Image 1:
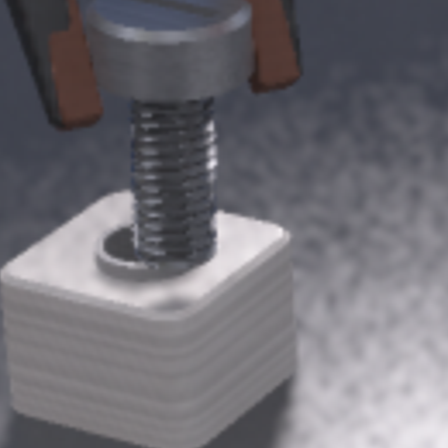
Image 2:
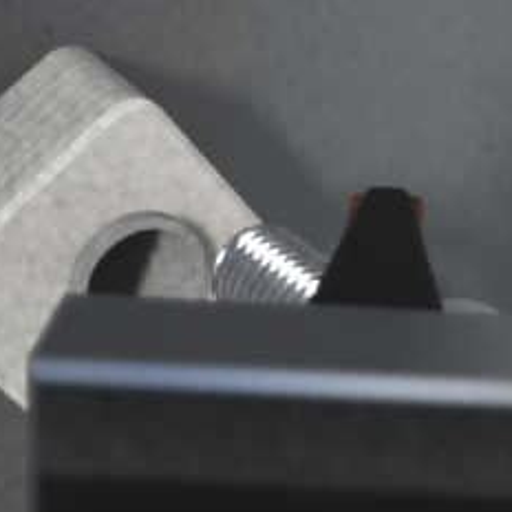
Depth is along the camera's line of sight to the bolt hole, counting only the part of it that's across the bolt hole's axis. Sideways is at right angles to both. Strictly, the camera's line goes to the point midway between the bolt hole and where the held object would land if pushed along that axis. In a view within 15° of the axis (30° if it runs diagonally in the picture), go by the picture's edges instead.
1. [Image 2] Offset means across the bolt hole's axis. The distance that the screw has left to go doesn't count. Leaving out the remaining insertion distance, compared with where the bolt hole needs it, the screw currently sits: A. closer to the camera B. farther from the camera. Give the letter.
B

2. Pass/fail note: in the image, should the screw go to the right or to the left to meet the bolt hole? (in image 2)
To the left

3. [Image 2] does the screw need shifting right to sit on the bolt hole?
no

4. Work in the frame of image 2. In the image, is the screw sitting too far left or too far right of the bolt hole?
Right
